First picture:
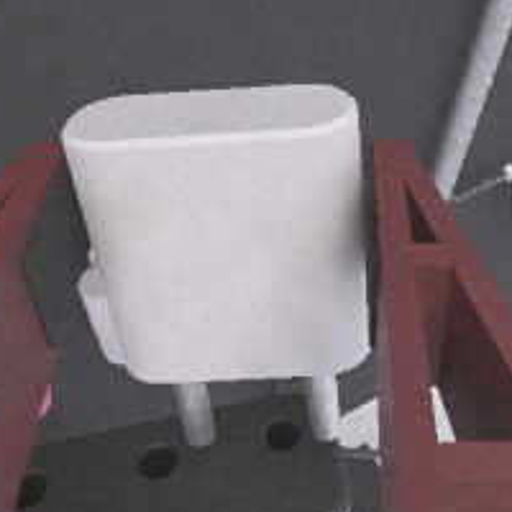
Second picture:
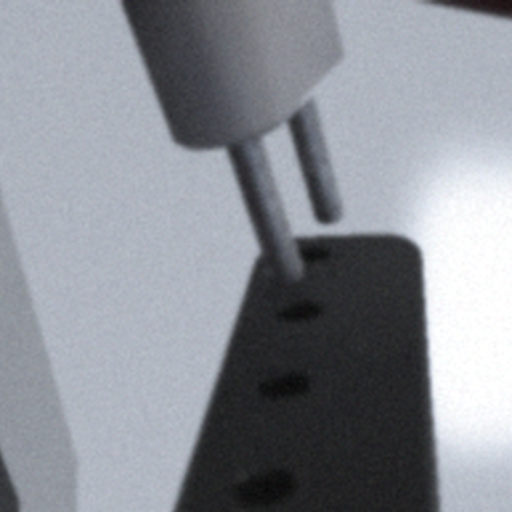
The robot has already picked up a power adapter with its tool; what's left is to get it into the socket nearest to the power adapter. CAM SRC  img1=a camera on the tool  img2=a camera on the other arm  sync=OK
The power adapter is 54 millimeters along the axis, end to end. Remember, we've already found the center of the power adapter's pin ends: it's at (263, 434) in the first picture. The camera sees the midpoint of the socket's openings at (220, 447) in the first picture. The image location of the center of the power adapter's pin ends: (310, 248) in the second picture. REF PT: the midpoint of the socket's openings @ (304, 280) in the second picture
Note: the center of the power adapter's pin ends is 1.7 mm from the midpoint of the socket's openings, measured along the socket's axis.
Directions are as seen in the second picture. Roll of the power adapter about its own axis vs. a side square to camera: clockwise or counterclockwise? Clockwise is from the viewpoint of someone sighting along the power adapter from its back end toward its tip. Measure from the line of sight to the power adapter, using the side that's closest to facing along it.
clockwise
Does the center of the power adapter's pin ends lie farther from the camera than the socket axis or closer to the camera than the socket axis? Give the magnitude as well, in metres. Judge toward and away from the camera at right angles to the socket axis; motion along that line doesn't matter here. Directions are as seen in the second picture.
0.0065 m farther
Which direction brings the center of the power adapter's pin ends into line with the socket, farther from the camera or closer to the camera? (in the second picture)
closer
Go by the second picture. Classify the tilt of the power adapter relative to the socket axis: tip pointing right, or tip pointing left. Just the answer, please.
right
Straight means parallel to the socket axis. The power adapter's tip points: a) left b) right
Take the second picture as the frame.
b
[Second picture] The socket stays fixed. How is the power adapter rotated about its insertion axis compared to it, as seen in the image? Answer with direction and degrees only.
clockwise 13.9 degrees
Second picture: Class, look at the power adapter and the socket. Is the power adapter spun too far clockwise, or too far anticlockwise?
clockwise
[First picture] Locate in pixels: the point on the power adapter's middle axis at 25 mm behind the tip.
(241, 306)
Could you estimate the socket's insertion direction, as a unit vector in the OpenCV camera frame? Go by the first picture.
[0.01, 0.77, 0.64]
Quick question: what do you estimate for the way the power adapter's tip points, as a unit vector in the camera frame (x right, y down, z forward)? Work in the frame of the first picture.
[0.07, 0.86, 0.51]
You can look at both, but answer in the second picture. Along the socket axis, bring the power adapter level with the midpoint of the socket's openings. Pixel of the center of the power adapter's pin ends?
(312, 261)
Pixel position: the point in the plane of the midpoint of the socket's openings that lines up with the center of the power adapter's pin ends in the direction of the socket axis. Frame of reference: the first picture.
(264, 441)
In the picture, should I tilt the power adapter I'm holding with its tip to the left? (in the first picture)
Yes
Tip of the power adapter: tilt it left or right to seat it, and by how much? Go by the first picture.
Left by 1.9°
